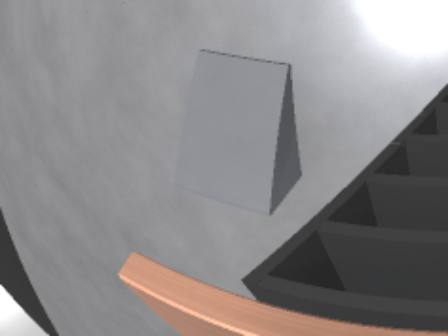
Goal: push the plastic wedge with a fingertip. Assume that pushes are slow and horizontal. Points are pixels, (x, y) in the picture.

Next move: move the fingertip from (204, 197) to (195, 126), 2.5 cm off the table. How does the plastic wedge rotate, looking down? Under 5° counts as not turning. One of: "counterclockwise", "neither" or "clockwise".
clockwise
